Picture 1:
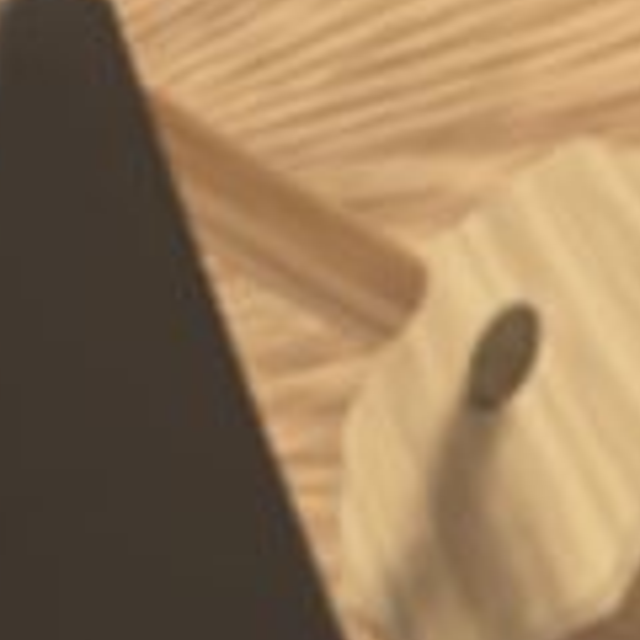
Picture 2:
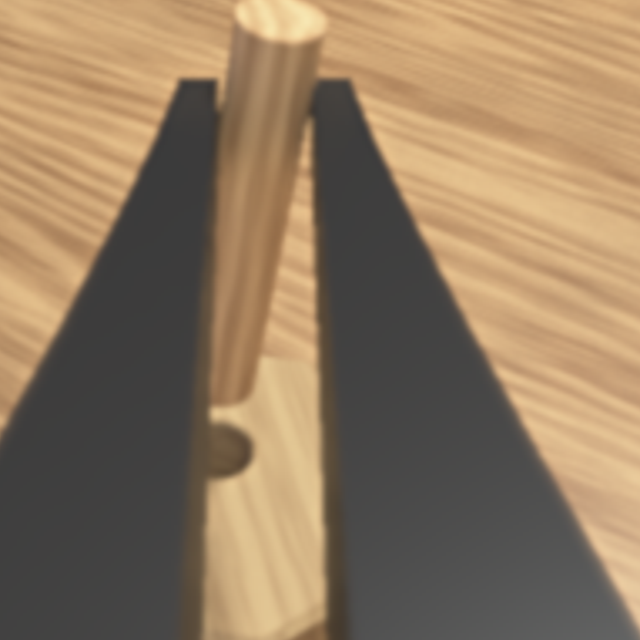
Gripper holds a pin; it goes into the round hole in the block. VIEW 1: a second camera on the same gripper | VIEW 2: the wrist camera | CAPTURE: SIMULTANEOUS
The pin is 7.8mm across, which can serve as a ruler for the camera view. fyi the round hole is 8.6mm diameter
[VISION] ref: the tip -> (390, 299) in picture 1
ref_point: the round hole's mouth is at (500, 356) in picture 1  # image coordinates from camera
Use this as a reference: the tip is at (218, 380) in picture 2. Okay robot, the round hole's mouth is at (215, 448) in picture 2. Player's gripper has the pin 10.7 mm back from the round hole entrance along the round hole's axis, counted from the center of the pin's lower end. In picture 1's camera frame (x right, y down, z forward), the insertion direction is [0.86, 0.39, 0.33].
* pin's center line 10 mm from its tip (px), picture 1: (288, 237)
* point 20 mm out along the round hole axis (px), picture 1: (286, 252)
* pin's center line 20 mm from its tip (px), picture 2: (243, 234)
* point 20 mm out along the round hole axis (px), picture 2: (218, 316)
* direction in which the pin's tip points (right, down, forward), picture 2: [-0.14, 0.82, 0.56]
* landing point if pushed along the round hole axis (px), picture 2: (216, 447)
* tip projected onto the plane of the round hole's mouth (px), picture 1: (501, 353)
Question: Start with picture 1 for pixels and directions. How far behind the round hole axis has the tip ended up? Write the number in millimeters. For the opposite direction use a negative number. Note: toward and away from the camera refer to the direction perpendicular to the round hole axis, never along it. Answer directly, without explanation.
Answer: 0.1
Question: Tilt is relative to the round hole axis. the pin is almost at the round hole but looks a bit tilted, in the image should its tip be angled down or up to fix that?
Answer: its tip should be angled up.
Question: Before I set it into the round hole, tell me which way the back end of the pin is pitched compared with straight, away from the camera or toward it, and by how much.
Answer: Toward the camera by 3°
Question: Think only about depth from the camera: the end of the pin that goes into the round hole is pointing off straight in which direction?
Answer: Away from the camera
